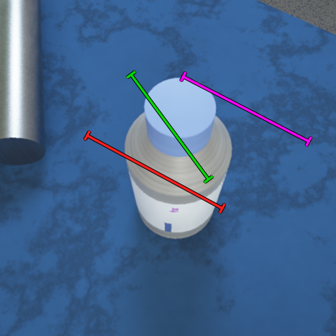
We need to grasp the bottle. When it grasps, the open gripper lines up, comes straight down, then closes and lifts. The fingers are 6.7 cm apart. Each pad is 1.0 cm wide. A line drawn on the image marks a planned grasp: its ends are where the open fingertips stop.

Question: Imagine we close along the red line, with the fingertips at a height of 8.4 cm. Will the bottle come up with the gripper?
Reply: No.
